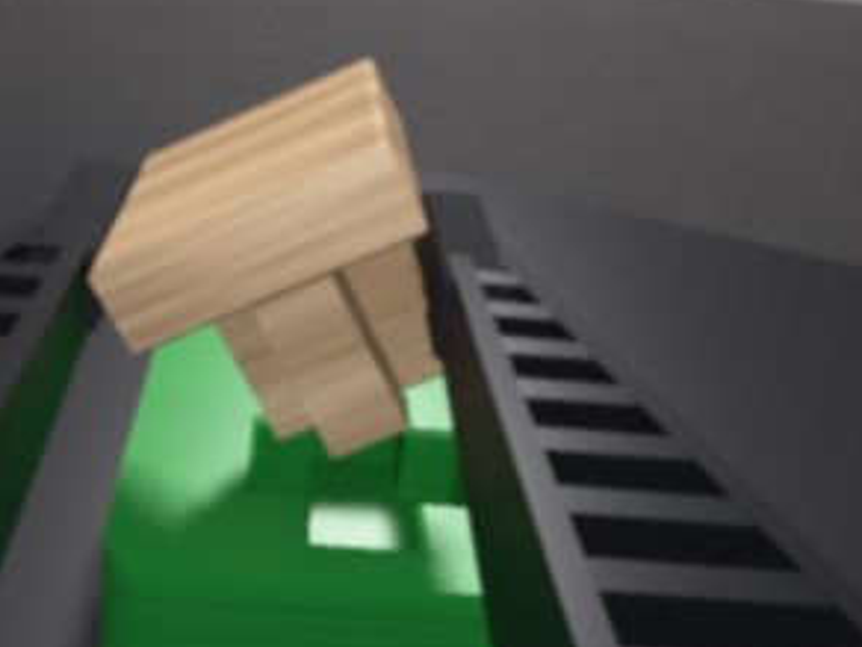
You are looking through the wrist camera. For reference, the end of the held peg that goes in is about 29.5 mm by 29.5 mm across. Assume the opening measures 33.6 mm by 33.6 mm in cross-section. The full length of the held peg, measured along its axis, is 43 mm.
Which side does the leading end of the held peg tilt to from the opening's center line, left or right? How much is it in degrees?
30 degrees right
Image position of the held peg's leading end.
(368, 386)
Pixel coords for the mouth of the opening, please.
(361, 459)
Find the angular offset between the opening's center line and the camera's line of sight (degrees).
51
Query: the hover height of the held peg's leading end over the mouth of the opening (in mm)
12.6
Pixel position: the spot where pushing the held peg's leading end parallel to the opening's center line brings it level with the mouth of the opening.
(359, 453)
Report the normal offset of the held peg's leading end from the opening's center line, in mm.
1.4
